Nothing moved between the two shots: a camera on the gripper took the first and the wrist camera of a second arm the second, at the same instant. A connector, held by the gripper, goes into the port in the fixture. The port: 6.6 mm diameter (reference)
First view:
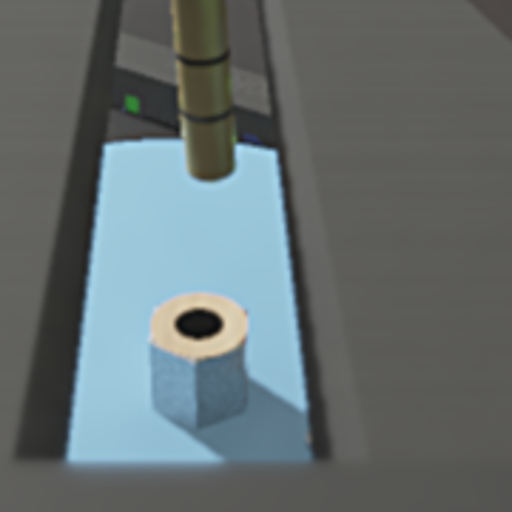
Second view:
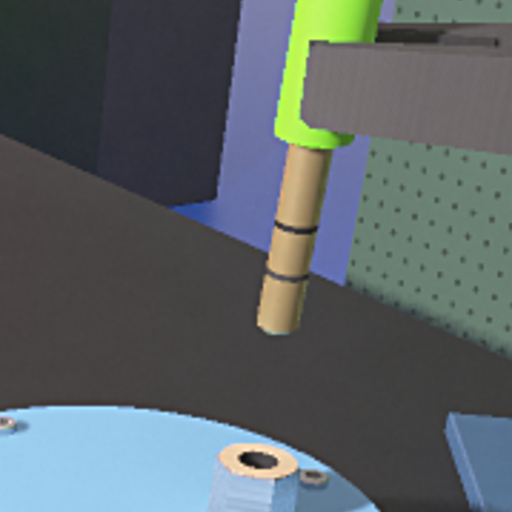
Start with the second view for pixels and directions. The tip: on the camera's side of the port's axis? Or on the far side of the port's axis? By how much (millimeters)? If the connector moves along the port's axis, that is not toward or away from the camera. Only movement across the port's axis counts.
far side, 2 mm
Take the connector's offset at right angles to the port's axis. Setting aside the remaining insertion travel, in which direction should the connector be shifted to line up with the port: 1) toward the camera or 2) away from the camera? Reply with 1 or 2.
1
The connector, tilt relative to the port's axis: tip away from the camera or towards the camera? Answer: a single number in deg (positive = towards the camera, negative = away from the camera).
-3
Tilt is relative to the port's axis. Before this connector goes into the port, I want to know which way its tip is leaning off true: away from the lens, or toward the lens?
Away from the lens
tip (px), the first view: (211, 174)
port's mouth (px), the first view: (199, 324)
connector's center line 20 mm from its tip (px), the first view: (201, 27)
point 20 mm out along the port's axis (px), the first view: (195, 187)
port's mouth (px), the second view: (258, 460)
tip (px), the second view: (276, 329)
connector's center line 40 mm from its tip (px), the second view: (327, 64)
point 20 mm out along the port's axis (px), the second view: (277, 344)
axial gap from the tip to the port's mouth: 22 mm
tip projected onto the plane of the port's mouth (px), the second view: (256, 454)
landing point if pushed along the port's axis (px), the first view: (214, 321)
